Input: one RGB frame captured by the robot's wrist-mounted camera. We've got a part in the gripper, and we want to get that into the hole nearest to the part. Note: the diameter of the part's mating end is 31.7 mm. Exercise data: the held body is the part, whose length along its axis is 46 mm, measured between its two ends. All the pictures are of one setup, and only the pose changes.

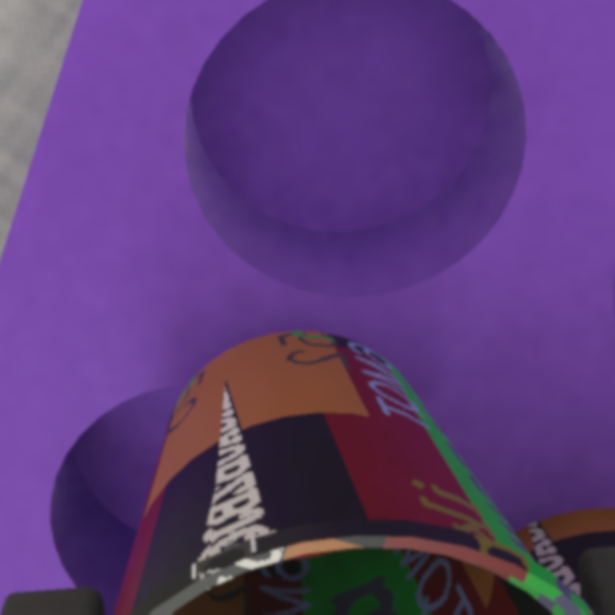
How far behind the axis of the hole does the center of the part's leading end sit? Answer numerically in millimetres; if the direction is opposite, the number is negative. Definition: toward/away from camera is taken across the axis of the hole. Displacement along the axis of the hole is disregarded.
-12.7
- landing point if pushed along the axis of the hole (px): (294, 431)
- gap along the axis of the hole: 3.4 mm

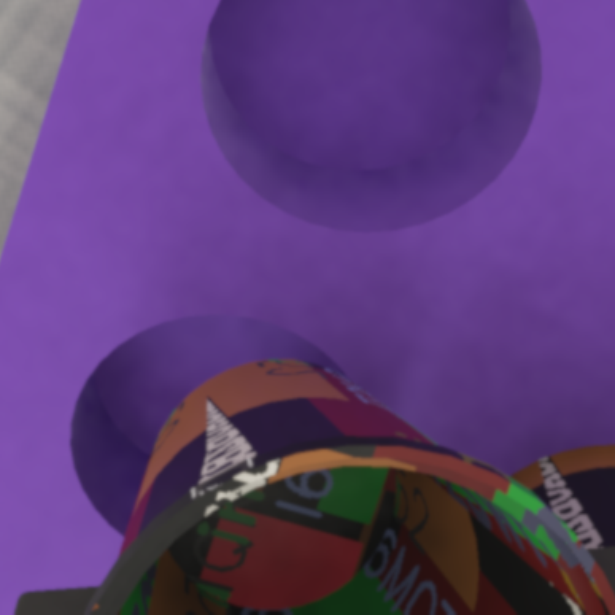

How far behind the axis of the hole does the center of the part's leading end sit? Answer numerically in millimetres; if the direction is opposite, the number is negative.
-1.6
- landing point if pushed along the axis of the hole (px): (275, 439)
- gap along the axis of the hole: 8.9 mm

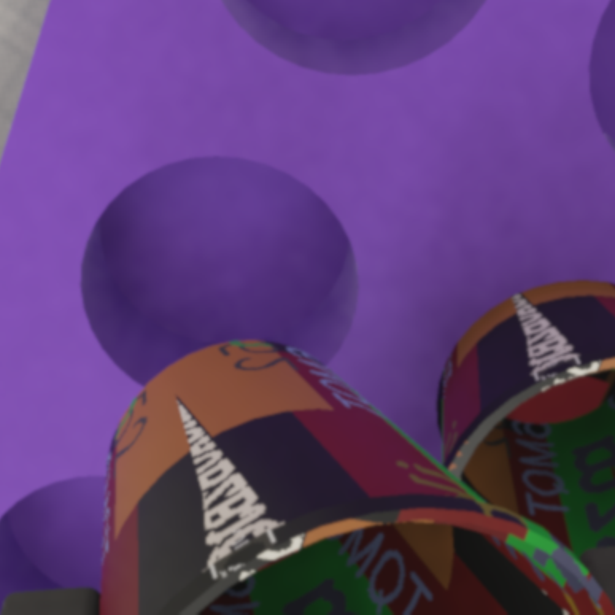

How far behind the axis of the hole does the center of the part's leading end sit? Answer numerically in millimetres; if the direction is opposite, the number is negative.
+9.6
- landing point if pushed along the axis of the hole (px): (241, 349)
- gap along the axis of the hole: 25.8 mm

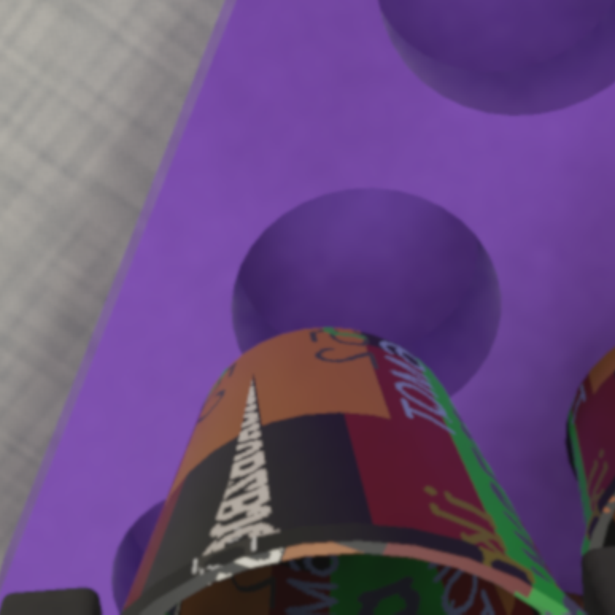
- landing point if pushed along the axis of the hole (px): (315, 313)
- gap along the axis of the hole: 29.8 mm

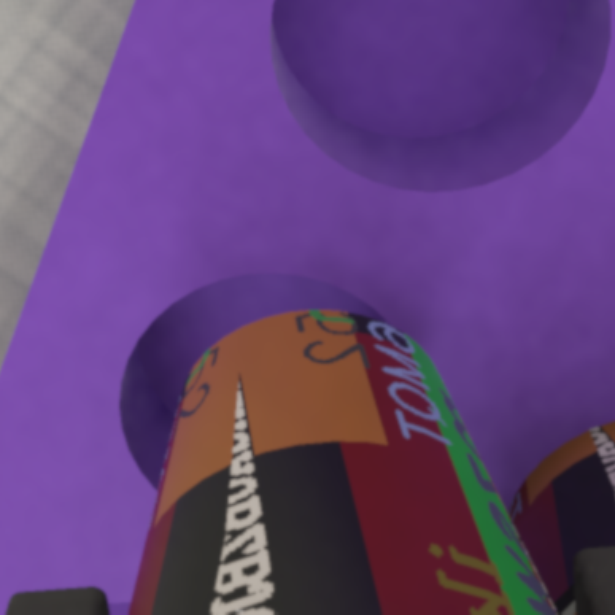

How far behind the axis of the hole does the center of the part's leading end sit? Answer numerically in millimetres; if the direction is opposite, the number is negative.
-6.4
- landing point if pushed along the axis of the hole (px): (308, 366)
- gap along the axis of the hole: 9.9 mm

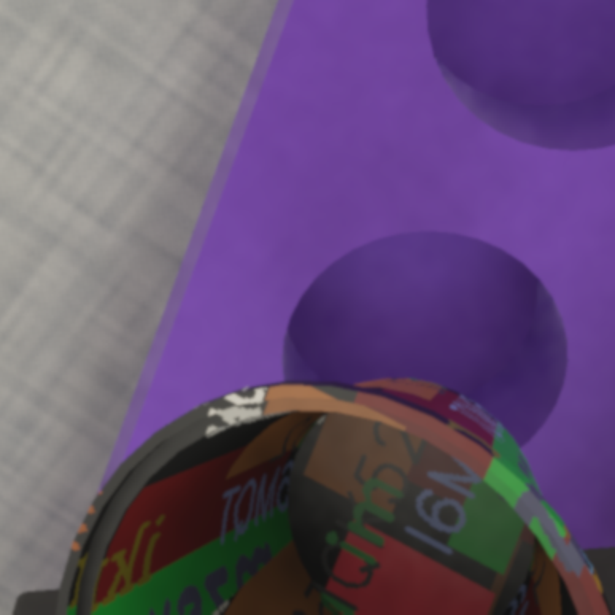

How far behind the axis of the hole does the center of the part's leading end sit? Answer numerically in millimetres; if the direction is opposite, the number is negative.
+5.7
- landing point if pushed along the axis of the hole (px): (389, 404)
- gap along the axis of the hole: 22.5 mm

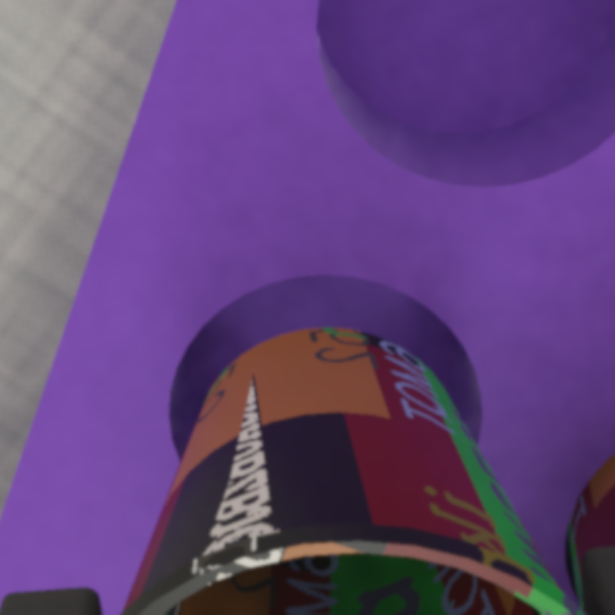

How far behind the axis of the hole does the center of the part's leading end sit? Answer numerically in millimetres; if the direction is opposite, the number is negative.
0.0
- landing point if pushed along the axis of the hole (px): (324, 416)
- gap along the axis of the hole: 5.7 mm

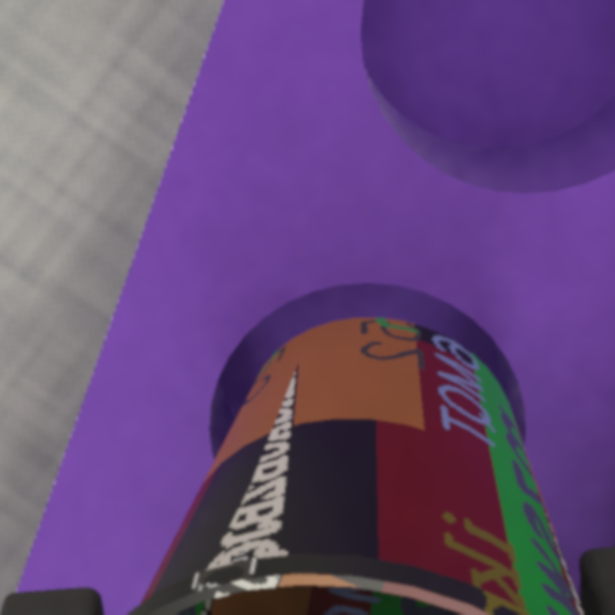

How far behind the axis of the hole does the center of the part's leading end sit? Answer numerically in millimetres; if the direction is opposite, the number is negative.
-2.9
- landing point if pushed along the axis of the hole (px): (375, 408)
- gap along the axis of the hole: 5.0 mm
